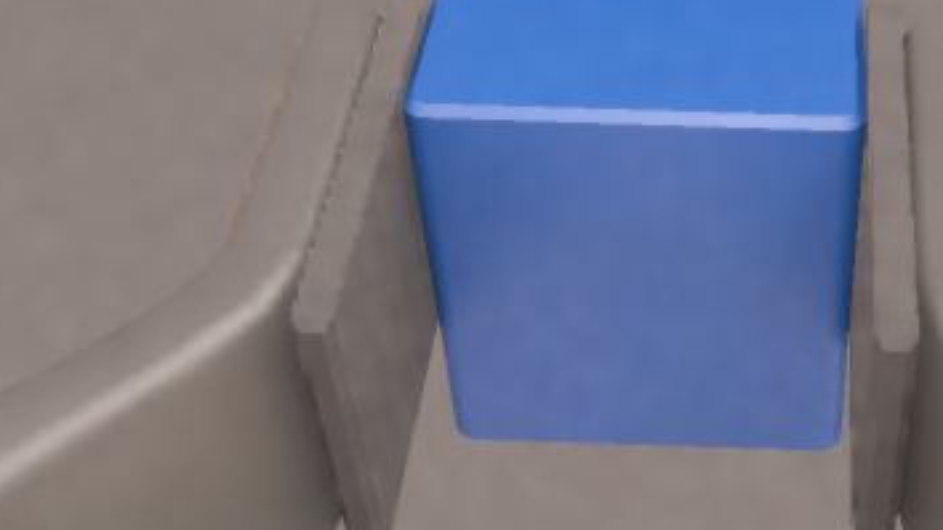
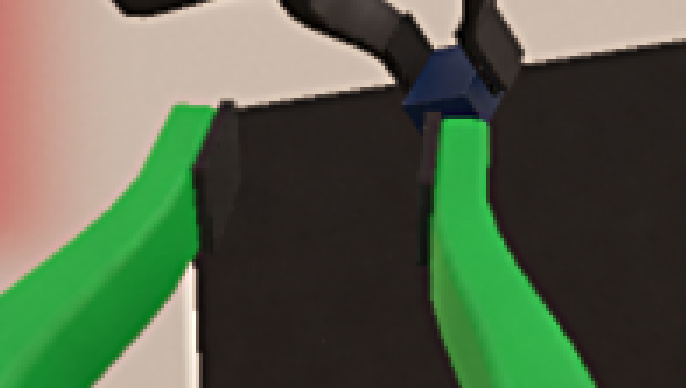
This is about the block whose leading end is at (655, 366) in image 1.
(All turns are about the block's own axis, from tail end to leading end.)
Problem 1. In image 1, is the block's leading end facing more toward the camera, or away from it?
Away
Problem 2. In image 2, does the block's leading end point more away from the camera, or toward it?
Toward
